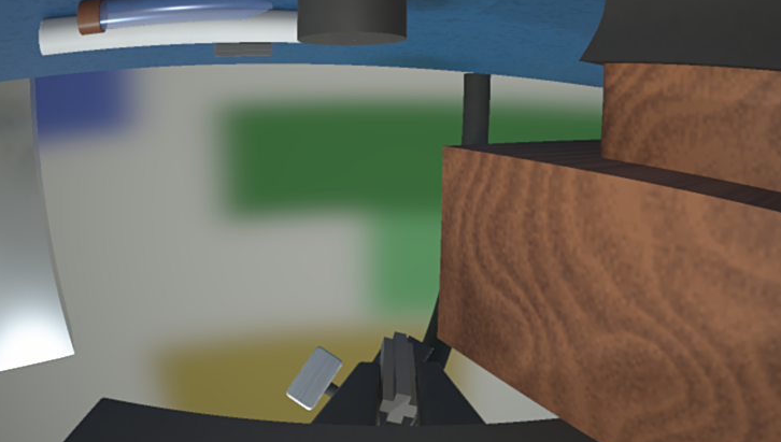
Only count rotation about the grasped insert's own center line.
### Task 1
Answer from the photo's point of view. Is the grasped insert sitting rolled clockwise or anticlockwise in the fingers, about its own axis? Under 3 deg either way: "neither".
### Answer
clockwise
